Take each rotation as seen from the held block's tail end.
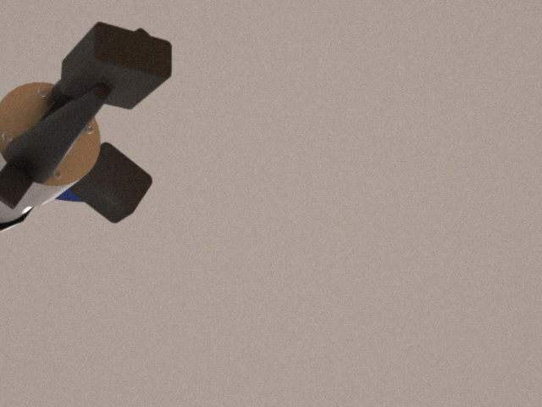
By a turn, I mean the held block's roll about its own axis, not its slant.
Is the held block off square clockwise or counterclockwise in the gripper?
clockwise
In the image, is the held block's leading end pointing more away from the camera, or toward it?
toward
